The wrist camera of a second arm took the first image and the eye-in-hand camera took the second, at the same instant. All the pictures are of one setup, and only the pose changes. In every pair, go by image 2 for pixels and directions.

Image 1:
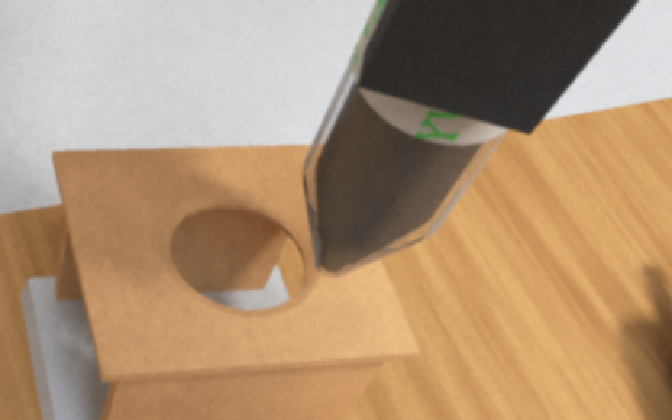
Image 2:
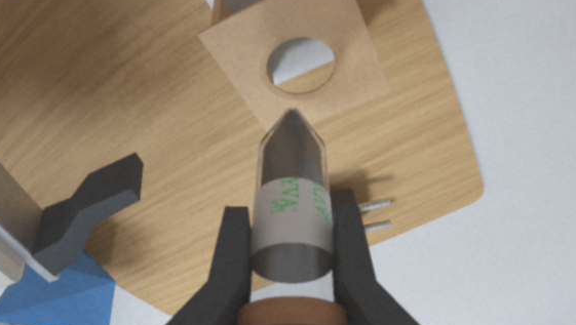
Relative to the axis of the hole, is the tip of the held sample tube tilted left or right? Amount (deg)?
right, 7 degrees

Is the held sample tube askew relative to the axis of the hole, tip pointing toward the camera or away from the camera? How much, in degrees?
away, 1 degree

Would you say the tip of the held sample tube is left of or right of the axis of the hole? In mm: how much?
left, 5.8 mm
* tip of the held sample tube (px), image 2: (292, 112)

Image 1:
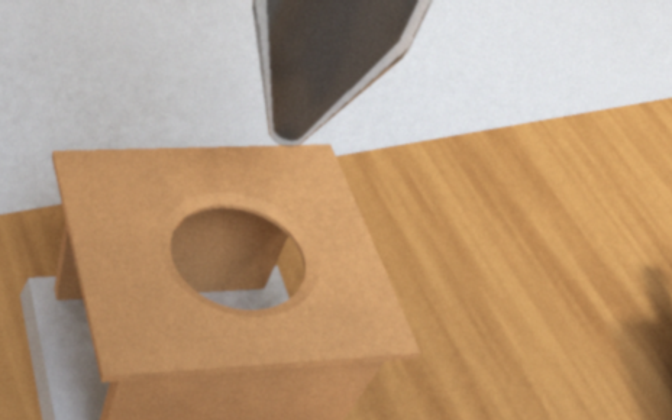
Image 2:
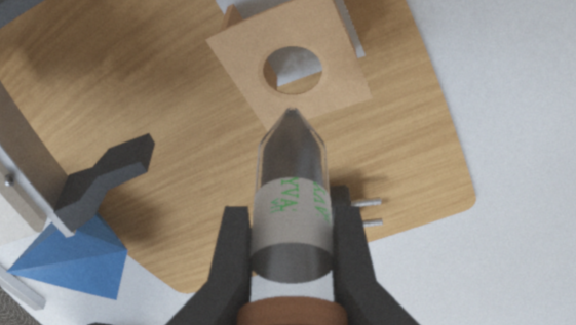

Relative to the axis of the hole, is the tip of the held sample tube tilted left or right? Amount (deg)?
0 degrees

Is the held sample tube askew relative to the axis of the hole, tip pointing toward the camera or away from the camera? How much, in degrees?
0 degrees

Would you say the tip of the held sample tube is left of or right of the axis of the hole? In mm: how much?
0.0 mm
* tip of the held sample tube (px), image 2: (292, 112)

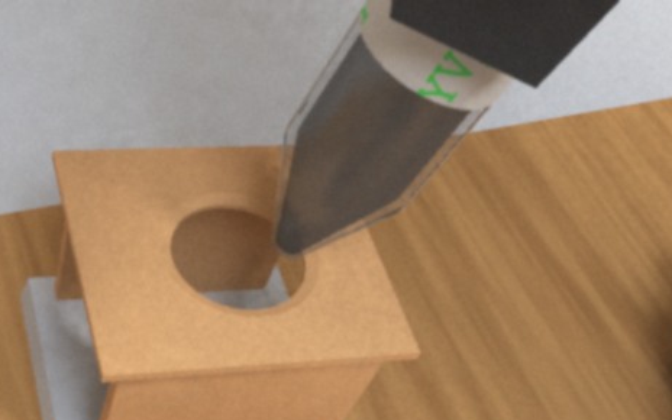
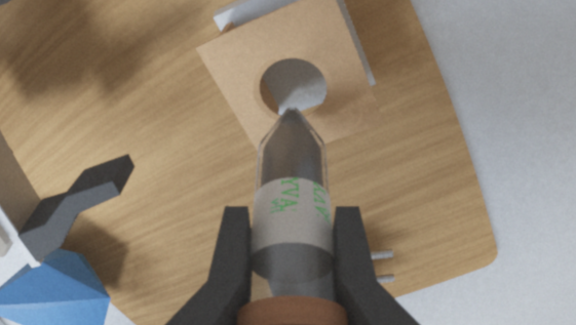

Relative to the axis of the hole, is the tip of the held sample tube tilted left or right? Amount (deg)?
left, 3 degrees

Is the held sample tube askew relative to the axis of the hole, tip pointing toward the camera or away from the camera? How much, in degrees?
toward, 10 degrees
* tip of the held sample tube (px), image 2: (292, 112)
